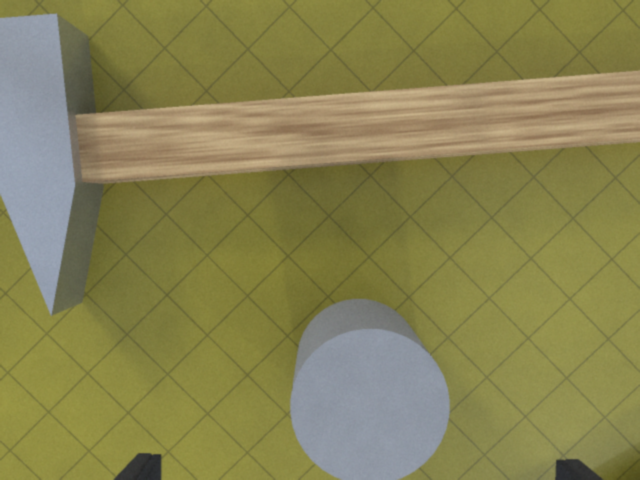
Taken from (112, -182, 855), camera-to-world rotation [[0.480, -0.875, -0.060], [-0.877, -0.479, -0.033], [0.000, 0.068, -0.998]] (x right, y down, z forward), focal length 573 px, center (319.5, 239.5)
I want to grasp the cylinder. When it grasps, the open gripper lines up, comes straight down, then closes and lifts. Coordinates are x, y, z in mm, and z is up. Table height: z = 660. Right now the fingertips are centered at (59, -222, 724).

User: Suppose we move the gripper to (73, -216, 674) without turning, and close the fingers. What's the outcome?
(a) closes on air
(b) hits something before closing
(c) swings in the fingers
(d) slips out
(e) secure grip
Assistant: e

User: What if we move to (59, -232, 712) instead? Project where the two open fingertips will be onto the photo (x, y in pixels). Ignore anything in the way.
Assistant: (208, 470) and (568, 475)

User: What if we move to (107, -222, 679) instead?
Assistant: (274, 273) and (574, 277)

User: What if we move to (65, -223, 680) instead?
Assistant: (211, 392) and (509, 396)

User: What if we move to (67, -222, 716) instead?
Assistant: (184, 434) and (557, 439)

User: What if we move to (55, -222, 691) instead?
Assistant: (186, 432) and (502, 436)
